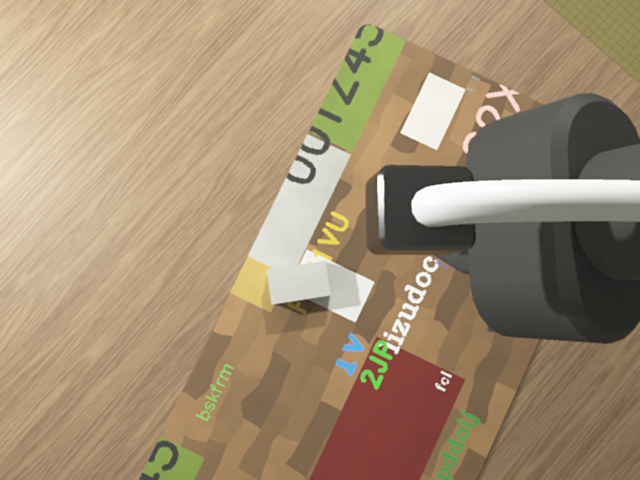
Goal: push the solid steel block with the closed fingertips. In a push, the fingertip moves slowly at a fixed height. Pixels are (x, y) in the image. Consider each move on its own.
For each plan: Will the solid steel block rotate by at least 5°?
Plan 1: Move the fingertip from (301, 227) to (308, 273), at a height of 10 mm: Yes
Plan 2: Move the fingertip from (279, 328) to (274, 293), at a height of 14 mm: Yes
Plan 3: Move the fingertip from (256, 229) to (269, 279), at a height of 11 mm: Yes
